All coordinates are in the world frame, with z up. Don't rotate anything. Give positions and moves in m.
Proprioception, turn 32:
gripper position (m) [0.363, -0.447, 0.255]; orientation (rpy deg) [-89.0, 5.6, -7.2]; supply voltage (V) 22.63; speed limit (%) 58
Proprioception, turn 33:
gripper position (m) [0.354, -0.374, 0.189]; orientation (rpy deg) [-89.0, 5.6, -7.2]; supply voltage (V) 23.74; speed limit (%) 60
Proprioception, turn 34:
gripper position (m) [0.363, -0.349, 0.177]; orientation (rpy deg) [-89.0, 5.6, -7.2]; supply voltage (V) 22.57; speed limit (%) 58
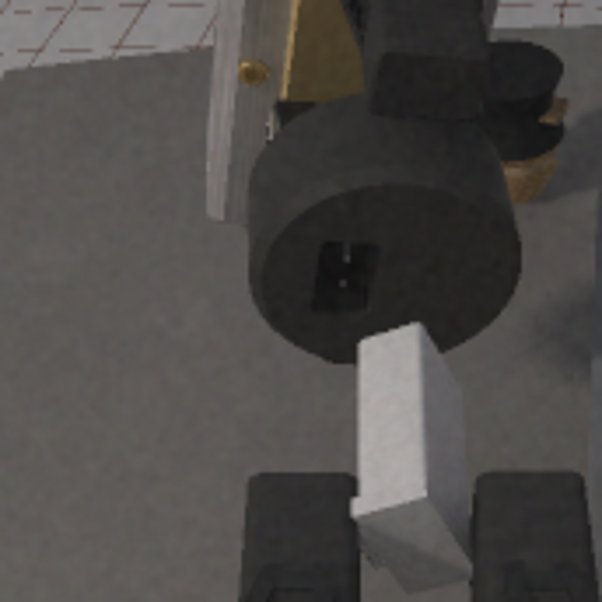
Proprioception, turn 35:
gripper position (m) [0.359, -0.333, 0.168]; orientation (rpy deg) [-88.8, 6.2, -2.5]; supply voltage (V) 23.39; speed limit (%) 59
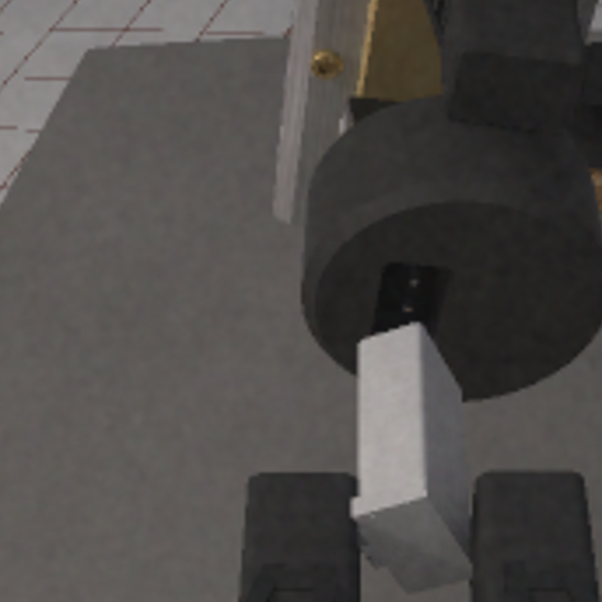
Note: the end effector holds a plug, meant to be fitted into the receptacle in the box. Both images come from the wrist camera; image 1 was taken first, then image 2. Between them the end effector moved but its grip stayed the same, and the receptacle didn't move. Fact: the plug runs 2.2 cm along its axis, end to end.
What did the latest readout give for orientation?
[-88.8, 6.2, -2.5]
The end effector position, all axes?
[0.359, -0.333, 0.168]
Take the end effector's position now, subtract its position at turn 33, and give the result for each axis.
[0.005, 0.041, -0.021]
